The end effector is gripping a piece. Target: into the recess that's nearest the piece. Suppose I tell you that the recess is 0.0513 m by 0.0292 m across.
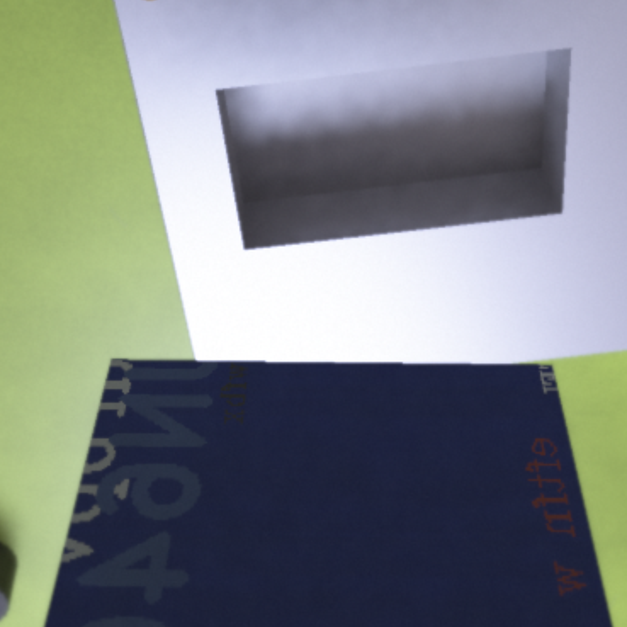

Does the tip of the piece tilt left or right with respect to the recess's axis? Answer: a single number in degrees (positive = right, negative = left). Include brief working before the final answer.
Tip at [330, 438]
20 mm back along its center line: [328, 582]
If it were straight, that would be at [344, 579]
The difference has a component of 15.8 px left
At about 9.3 px/mm, that's 15.8 / 9.3 = 1.7 mm
Its tail end leans asin(1.7 / 20) = 5° that way, so its tip points right
Answer: 5
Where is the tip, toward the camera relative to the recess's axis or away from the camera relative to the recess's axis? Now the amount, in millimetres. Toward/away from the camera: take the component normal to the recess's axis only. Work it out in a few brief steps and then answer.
Tip at [330, 438], recess at [398, 155]
Gap along the axis ≈ 44.4 mm
Pushed straight in, it lands at [309, 227]
Its miss has a component of 57.3 px away from the camera
Scale that way ≈ 5.34 px/mm
Offset = 57.3 / 5.34 = 10.7 mm
Answer: Away, 10.7 mm
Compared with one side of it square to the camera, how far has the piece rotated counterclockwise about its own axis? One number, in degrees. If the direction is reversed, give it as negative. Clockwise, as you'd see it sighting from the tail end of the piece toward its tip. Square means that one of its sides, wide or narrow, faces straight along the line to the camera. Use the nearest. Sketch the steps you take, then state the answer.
Across its tip, its midline runs from [133, 436] to [528, 441]
Square to the camera, that would run from [133, 436] to [528, 441]
So it's rolled about 0°
Answer: 0
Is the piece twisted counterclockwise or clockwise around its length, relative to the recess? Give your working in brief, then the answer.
Across its tip, its midline runs from [133, 436] to [528, 441]
Matched to the recess, that would run from [135, 448] to [530, 428]
So it's rolled about 6° clockwise
Answer: Clockwise
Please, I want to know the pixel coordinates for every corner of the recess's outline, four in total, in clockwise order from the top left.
[215, 89], [571, 47], [562, 213], [243, 250]
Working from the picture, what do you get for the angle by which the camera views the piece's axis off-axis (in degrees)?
49 degrees
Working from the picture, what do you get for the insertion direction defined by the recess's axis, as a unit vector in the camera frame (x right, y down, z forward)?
[-0.06, -0.58, 0.81]
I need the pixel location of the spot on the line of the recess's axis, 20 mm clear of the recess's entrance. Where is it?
[417, 232]
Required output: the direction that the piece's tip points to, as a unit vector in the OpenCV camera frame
[0.02, -0.60, 0.80]
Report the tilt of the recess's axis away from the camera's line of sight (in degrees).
33 degrees
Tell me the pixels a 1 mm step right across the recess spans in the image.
6.6
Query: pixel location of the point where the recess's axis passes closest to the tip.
[447, 356]
